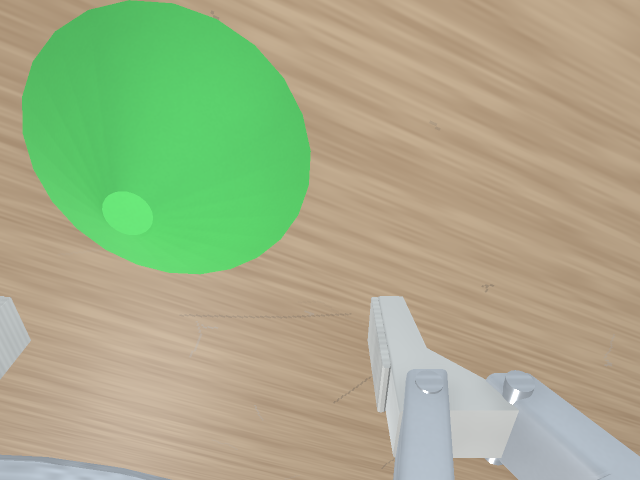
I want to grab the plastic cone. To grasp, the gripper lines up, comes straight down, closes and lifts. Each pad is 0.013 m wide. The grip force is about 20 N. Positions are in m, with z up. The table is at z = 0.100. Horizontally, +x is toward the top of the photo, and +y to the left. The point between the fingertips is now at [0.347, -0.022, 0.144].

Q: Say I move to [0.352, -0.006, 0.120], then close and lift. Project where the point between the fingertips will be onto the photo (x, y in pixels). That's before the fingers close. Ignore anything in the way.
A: [157, 244]

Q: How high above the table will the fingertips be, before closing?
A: 0.020 m

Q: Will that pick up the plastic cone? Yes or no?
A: No

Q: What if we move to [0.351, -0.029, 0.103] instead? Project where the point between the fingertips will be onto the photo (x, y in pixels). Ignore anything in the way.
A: [249, 217]

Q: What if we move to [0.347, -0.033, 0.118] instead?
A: [258, 255]
